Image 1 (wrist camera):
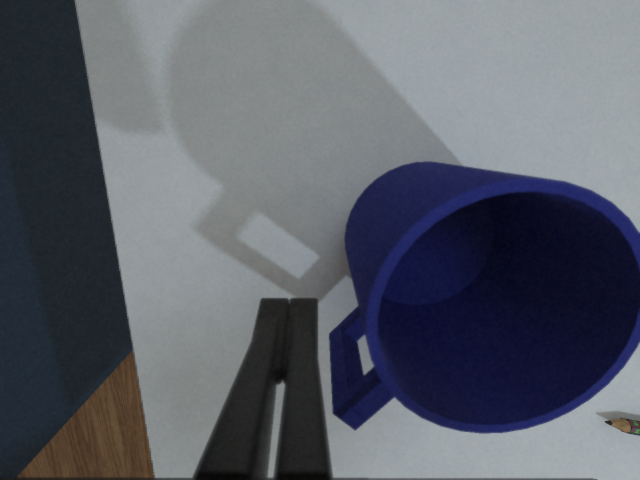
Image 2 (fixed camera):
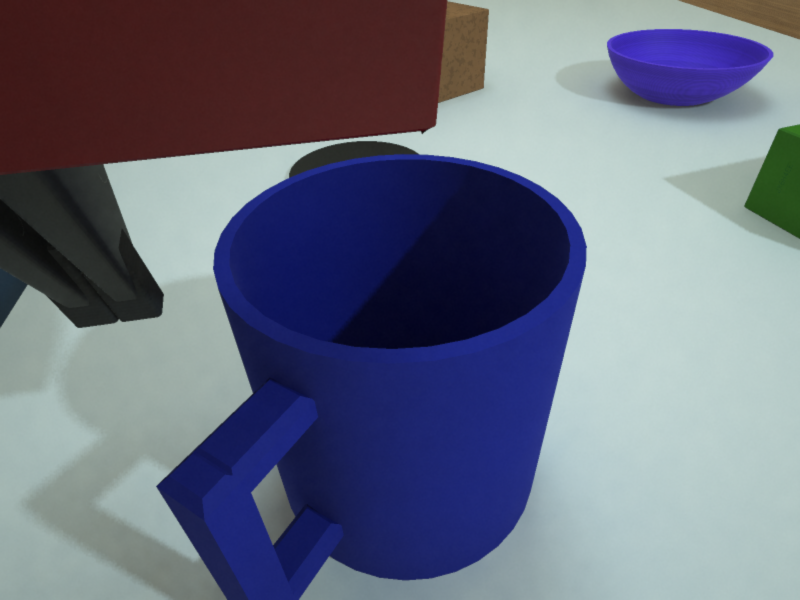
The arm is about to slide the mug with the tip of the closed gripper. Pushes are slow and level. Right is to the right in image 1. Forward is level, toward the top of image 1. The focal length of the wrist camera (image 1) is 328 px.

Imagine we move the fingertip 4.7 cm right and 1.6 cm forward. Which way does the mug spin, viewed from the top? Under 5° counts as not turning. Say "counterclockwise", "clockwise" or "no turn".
clockwise

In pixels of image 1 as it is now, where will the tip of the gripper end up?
(435, 259)
